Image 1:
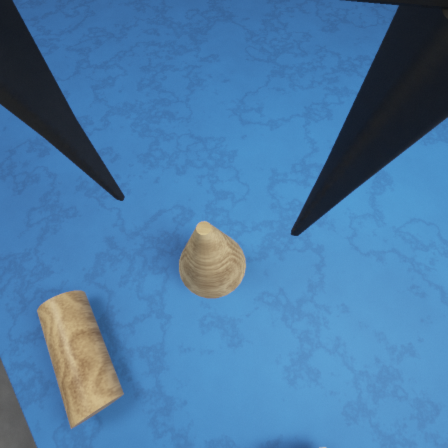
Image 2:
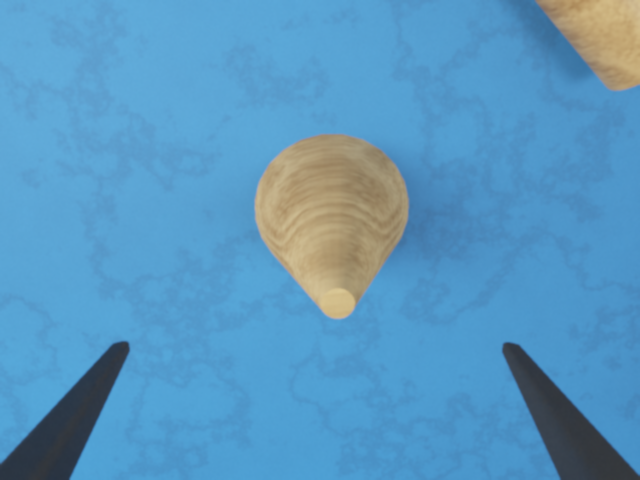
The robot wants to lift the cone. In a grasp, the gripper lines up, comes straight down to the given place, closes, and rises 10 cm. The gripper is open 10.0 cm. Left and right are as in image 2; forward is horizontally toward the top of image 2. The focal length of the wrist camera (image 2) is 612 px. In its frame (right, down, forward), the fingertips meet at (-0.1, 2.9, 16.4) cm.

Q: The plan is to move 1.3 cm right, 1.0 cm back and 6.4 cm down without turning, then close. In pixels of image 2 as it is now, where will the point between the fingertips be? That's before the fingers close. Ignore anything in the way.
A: (351, 277)

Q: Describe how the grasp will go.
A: It's held firmly, and lifts cleanly.
